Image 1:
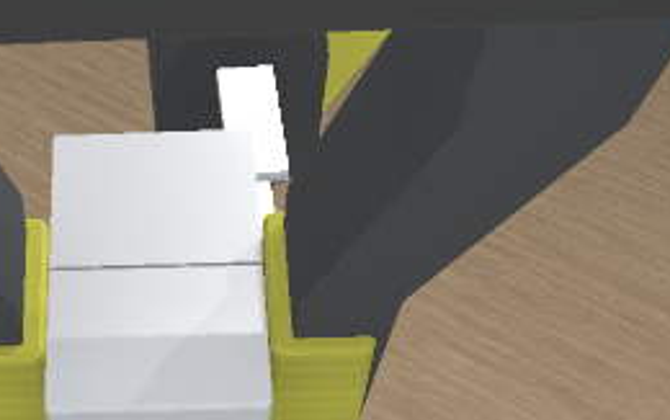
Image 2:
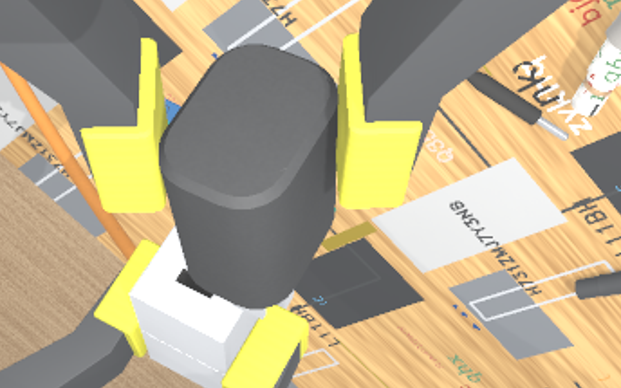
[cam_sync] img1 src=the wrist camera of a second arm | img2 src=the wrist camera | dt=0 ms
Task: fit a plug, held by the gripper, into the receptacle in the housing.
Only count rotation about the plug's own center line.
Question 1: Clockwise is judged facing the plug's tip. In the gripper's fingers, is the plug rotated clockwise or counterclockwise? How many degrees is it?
29.8 degrees counterclockwise
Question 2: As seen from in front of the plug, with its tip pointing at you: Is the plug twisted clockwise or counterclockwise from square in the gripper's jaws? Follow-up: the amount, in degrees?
29.8 degrees counterclockwise
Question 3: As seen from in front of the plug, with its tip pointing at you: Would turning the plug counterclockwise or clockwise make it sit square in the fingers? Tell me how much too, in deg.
29.8 degrees clockwise
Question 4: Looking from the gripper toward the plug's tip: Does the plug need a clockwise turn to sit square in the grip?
no
